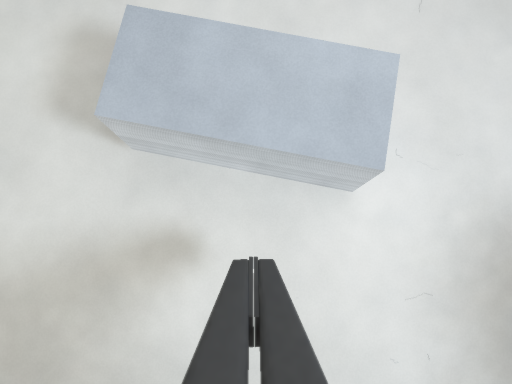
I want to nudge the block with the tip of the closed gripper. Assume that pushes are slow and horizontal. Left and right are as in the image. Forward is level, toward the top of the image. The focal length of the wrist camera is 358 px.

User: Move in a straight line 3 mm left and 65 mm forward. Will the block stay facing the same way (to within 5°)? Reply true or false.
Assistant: true
